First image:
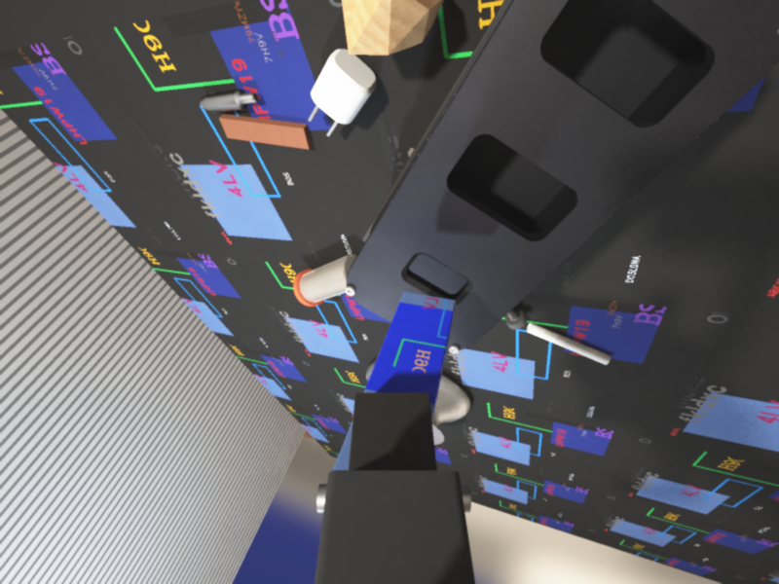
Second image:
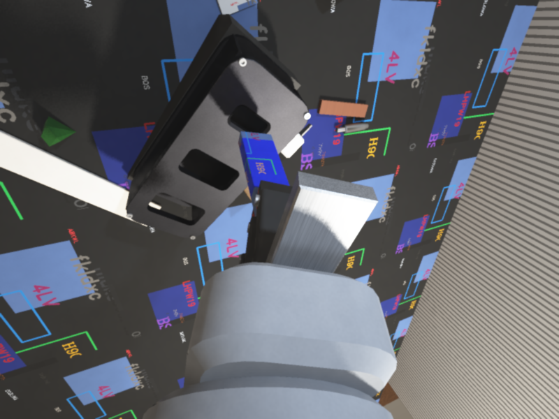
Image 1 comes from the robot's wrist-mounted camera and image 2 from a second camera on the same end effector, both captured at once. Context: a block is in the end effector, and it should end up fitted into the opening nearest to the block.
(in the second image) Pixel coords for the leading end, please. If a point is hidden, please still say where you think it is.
x=254, y=138
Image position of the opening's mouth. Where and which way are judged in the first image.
x=436, y=280
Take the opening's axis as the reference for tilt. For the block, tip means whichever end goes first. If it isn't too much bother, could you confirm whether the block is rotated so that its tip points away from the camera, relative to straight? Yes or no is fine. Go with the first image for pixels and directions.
Yes
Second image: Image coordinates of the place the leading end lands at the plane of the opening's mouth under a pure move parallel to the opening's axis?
x=250, y=124
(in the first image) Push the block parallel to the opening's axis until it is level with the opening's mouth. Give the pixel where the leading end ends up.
x=434, y=279
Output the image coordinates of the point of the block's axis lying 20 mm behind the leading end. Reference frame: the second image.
x=260, y=157
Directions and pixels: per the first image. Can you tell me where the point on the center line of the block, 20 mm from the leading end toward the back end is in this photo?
x=419, y=337
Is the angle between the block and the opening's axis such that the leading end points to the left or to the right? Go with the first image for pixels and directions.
Right
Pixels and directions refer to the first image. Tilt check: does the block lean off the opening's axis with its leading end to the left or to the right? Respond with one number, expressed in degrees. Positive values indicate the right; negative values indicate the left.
+2
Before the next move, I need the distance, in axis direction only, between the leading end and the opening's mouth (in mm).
17
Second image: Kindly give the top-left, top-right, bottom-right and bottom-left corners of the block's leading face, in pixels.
x=241, y=131, x=269, y=134, x=267, y=144, x=239, y=141
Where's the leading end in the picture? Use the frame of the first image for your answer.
x=428, y=304
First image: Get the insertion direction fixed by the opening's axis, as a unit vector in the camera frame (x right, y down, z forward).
[0.22, -0.60, 0.77]
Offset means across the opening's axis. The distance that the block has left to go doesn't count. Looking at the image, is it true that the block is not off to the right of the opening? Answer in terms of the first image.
Yes
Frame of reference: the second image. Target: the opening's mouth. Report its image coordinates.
x=249, y=124
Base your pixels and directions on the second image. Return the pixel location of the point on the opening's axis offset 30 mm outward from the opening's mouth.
x=256, y=148
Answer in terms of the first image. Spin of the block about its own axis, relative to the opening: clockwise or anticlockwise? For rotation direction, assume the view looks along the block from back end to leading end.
Anticlockwise
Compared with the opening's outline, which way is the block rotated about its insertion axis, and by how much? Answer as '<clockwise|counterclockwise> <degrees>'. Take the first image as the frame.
counterclockwise 28
